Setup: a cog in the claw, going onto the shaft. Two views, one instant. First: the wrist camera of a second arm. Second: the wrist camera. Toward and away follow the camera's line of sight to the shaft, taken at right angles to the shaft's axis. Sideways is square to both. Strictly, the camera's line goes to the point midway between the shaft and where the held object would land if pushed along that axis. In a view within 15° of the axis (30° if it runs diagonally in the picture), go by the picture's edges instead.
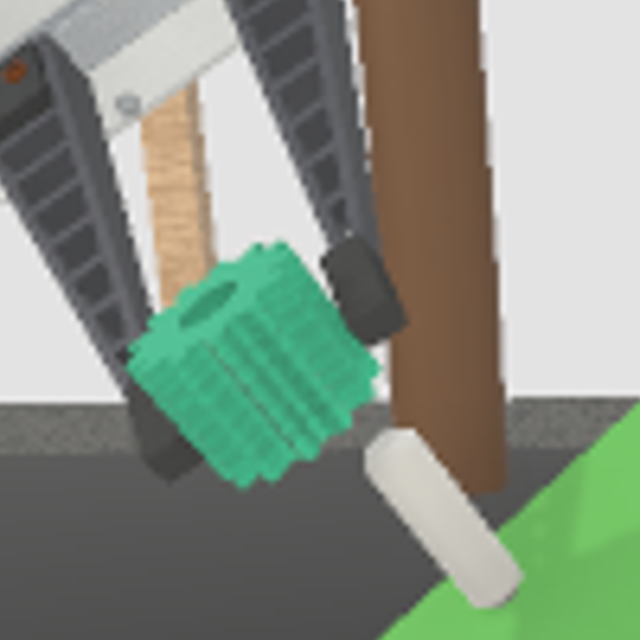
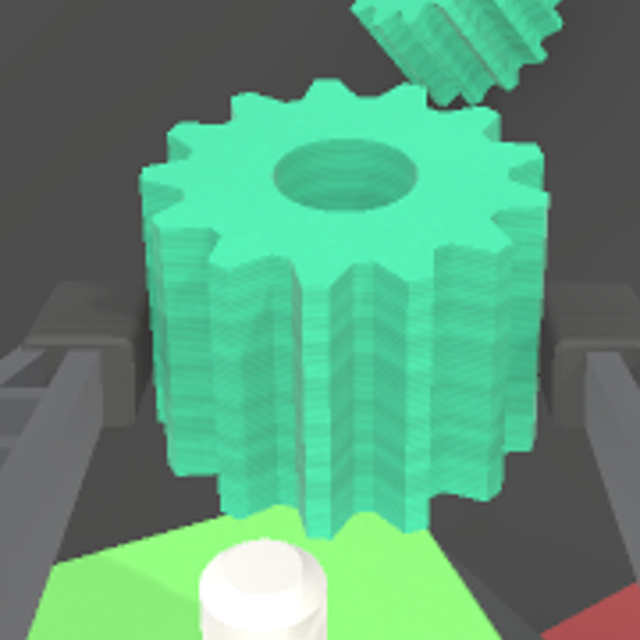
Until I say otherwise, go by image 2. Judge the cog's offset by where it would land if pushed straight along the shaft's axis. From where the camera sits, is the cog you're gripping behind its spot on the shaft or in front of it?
Behind
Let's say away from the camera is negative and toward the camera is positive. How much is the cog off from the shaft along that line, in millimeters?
-5.2 mm
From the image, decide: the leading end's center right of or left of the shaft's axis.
right
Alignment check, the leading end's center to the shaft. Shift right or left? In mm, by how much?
7.3 mm left
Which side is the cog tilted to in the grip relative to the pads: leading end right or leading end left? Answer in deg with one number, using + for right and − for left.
1
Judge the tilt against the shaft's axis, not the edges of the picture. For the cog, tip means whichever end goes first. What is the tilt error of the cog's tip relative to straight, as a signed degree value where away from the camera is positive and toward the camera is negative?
-2°
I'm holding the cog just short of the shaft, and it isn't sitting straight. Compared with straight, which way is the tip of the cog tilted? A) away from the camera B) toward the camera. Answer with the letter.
B
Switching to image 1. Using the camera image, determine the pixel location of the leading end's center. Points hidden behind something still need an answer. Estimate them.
[302, 420]
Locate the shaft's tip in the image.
[382, 441]
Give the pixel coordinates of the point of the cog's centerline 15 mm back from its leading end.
[241, 346]
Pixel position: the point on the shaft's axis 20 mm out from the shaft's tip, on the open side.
[307, 344]
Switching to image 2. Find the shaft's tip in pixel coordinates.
[262, 567]
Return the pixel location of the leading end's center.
[347, 414]
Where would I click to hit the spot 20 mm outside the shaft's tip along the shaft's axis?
[256, 380]
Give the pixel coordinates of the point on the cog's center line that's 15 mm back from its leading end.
[346, 262]
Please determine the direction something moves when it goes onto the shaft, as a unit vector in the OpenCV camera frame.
[0.00, 0.82, 0.57]
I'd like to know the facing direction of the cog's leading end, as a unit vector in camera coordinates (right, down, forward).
[0.00, 0.84, 0.54]
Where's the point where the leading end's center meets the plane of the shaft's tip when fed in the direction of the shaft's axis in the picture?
[347, 522]
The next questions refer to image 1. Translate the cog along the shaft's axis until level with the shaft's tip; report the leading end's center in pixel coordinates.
[348, 477]
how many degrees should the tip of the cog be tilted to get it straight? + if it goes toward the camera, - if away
+2°
